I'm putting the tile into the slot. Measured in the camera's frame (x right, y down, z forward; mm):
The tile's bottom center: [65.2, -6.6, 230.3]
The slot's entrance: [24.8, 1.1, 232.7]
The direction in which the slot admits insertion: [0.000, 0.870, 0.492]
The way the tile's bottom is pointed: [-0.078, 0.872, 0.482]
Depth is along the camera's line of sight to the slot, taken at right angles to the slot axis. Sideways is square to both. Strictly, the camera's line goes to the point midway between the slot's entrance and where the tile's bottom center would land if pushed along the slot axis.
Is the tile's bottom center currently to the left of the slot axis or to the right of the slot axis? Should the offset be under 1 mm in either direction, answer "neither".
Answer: right

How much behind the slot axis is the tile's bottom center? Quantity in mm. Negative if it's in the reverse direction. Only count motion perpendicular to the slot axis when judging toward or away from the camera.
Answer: 10.4

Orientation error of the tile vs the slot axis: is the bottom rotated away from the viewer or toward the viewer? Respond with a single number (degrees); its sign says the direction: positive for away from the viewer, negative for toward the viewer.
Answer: -1.5

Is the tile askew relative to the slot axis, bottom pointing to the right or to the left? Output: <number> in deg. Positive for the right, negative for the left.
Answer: -4.3
